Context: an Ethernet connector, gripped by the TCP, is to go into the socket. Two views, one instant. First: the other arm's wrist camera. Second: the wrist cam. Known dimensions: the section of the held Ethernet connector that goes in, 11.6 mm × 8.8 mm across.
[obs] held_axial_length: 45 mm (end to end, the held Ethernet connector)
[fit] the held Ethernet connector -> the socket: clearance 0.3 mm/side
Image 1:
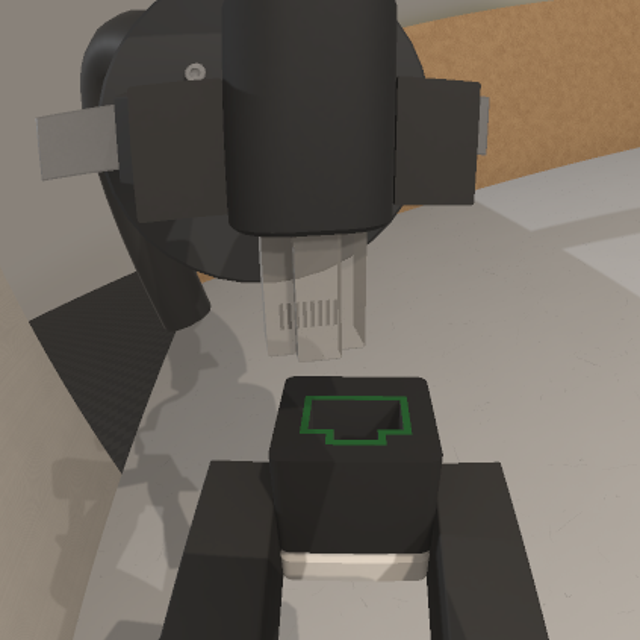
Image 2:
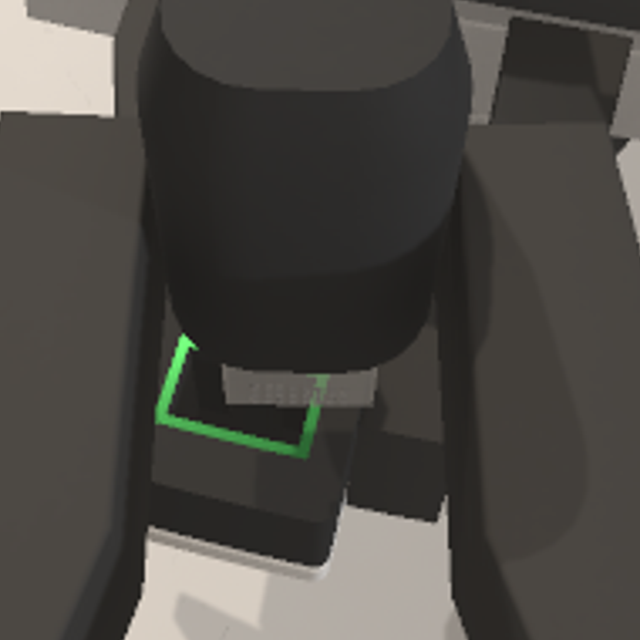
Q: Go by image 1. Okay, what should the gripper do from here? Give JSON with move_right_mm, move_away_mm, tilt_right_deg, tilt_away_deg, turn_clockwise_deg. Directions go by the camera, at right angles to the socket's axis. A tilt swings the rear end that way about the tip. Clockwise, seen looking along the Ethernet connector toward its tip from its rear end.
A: {"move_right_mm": 5.3, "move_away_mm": -0.8, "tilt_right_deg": 0, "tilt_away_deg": 0, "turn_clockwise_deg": 13}
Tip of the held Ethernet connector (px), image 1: (313, 341)
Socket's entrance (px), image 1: (355, 414)
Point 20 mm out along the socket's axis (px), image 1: (357, 267)
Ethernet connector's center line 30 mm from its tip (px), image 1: (308, 88)
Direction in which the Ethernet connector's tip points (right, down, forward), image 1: [-0.01, 0.88, 0.47]
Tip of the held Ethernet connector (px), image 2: (299, 369)
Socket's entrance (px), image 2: (242, 396)
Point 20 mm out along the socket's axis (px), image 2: (233, 294)
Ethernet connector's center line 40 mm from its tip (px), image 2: (305, 63)
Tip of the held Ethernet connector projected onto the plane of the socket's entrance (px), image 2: (299, 416)
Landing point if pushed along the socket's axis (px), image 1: (315, 411)

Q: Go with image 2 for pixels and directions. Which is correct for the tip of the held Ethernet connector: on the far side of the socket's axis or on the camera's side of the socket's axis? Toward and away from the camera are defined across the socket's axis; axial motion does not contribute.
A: Camera's side

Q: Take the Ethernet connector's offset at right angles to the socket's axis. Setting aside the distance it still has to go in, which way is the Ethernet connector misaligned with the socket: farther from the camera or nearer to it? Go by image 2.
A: Nearer
